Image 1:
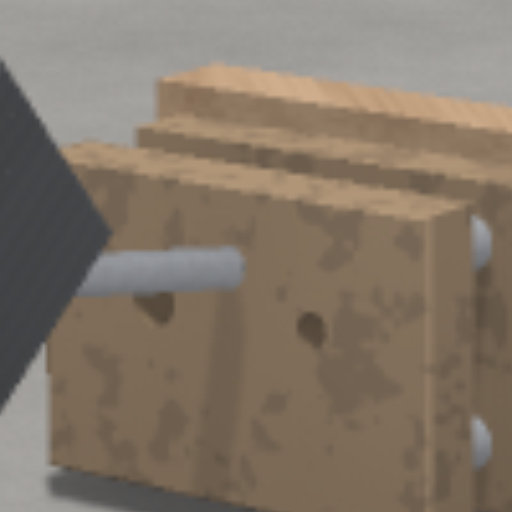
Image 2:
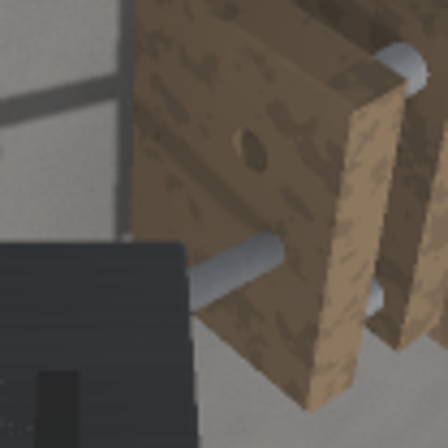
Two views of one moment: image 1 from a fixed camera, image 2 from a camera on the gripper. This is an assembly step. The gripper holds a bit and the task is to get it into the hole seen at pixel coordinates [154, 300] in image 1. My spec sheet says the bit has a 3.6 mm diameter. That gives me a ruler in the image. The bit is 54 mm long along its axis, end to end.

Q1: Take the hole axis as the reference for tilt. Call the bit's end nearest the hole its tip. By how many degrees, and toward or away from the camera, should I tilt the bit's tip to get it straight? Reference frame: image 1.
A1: 12 degrees, away from the camera.

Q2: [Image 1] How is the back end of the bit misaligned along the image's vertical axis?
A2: Tilted up

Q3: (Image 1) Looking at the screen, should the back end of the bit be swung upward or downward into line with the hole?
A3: downward

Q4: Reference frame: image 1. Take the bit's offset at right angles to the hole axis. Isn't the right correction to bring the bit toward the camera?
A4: No

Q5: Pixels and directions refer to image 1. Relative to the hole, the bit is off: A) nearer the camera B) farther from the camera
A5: A

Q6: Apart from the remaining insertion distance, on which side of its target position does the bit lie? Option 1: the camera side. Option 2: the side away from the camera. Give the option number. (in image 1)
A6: 1
